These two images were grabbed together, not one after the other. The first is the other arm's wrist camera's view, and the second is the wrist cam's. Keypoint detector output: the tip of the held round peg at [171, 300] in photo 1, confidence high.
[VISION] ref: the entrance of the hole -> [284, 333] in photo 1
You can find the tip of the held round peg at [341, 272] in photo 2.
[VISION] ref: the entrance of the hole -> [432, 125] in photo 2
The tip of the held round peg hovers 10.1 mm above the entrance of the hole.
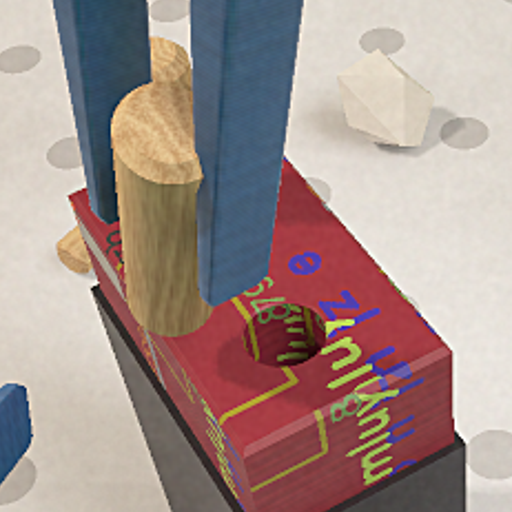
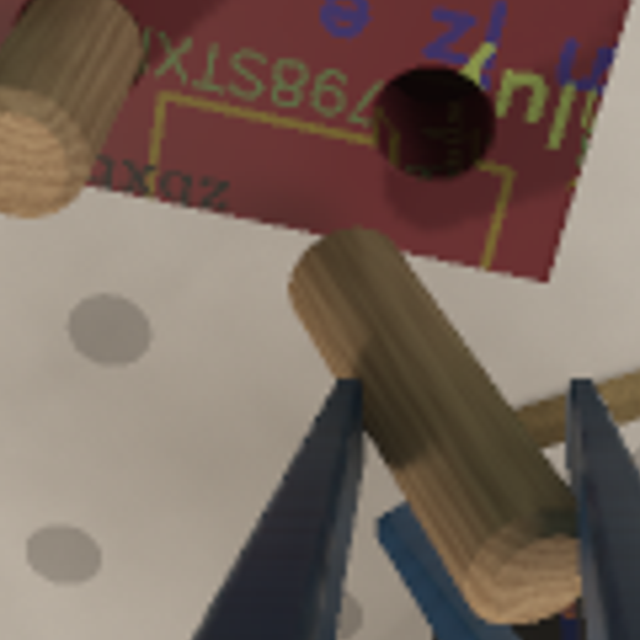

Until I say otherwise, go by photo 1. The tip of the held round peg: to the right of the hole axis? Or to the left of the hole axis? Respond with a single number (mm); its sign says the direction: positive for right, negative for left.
-15.1
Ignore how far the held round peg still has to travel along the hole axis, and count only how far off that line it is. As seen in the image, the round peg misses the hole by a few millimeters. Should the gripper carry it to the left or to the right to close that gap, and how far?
To the right, 15.1 mm
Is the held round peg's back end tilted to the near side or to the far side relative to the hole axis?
Near side
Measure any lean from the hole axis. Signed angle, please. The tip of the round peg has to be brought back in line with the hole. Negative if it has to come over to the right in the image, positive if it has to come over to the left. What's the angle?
-7°
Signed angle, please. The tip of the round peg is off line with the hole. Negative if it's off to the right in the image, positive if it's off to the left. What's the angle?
7°
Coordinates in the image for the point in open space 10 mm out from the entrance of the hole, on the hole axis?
[276, 288]
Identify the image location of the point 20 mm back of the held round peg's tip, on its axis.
[171, 242]
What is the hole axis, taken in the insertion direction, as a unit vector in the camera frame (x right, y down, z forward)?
[0.03, 0.60, 0.80]
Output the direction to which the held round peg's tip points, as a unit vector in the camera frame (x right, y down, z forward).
[-0.19, 0.28, 0.94]
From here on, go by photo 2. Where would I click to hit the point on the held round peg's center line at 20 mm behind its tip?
[411, 380]
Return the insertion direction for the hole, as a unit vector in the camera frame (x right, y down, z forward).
[0.00, -0.55, 0.84]
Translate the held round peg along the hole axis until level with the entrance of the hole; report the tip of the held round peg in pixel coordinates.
[347, 229]
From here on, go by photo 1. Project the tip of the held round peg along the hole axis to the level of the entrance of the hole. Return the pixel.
[184, 345]
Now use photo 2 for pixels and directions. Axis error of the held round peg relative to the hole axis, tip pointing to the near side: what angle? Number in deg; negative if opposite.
2
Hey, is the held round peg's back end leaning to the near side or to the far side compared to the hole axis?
Far side
